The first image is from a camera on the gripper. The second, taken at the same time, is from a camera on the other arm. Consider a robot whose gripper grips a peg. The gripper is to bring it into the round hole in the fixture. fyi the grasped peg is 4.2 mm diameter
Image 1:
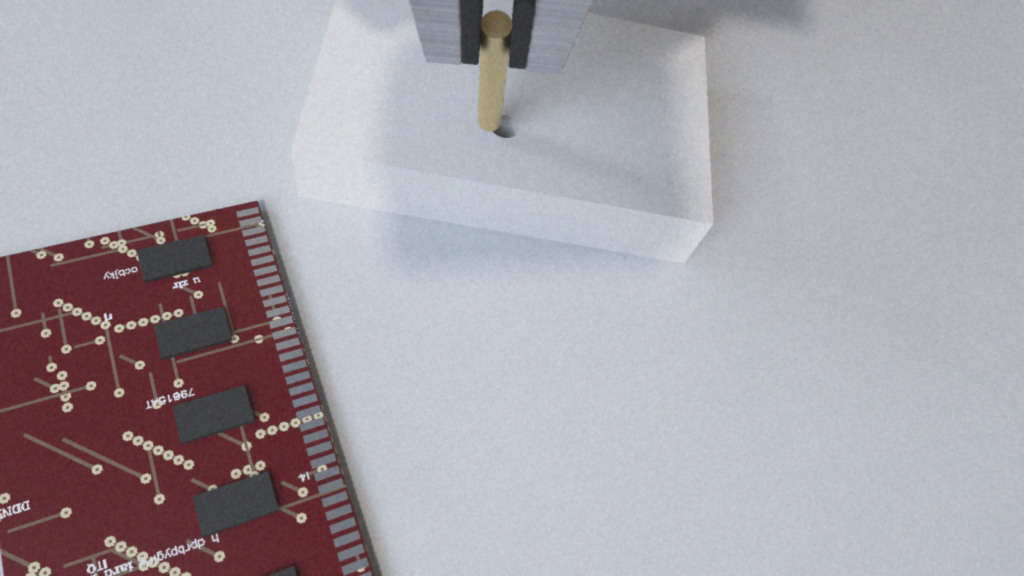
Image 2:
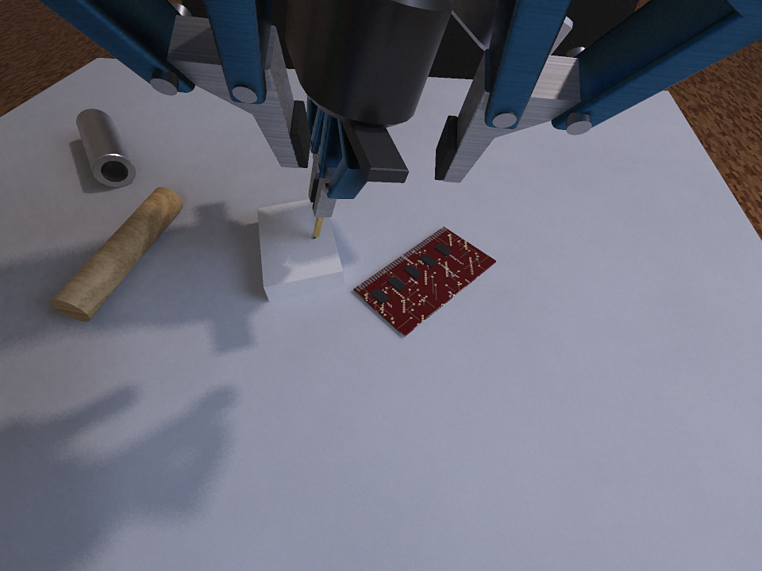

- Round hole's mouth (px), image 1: [504, 126]
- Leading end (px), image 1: [489, 119]
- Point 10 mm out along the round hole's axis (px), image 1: [514, 87]
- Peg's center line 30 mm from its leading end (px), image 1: [496, 25]
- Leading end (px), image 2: [316, 235]
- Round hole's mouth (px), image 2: [312, 236]
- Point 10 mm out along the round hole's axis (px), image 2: [310, 224]
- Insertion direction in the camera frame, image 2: [0.02, 0.63, 0.77]
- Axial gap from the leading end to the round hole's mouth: 3.4 mm
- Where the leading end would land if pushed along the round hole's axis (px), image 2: [317, 238]
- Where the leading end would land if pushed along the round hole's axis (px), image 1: [486, 132]

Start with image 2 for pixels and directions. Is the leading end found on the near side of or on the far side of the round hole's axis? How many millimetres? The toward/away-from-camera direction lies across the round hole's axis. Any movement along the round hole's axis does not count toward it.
Near side, 3.0 mm

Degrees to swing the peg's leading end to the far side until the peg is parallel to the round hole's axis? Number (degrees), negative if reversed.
-5

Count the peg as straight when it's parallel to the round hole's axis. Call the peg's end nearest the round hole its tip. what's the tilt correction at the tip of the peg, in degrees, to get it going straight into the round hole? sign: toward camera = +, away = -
+5°

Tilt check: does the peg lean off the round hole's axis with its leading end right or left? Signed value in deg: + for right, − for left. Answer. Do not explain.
-17

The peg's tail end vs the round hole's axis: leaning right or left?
Right

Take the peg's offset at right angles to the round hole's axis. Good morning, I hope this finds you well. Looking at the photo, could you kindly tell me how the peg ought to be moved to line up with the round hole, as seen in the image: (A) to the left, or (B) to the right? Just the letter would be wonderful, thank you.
A

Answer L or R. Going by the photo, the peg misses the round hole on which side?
R
